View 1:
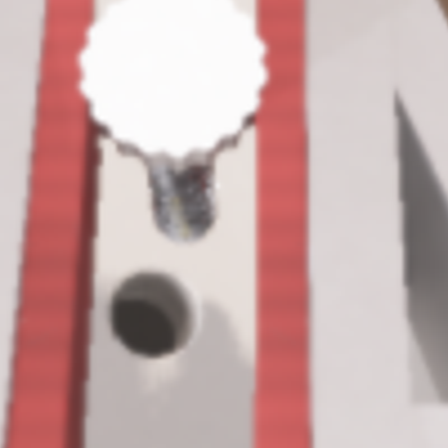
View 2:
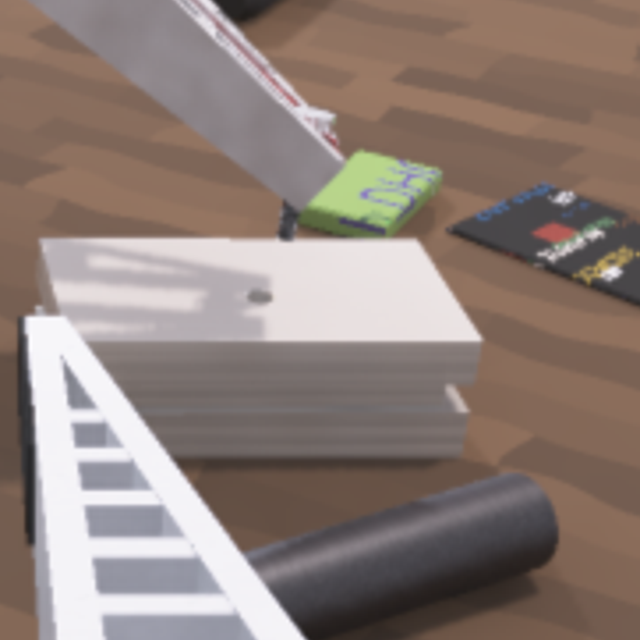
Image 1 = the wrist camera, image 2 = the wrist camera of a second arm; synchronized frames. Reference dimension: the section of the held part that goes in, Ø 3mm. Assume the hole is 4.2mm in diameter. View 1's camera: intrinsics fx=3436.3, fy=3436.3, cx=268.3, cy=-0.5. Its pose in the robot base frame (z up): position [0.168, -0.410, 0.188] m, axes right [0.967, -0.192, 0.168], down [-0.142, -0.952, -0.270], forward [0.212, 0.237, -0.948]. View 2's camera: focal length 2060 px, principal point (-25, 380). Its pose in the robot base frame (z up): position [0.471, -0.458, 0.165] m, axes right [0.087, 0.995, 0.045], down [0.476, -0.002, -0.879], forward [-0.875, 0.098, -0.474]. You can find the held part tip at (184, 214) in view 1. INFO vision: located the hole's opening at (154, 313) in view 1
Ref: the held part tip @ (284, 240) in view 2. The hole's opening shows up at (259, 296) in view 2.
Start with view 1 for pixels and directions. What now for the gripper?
Tilt the held part's rear end 10° right and 5° down in the image, pivoting on its tip. Move the held part 2.7 mm down in the image. Then push it straight in.

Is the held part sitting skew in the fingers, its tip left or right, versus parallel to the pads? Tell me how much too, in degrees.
0°
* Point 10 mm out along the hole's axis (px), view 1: (185, 271)
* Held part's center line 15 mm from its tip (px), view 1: (175, 104)
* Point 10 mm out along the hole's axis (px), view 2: (267, 236)
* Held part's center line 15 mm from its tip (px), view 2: (304, 142)
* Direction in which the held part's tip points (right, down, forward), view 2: [-0.15, 0.93, 0.32]
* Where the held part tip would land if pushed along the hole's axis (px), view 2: (277, 298)
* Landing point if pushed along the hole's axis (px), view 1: (154, 257)
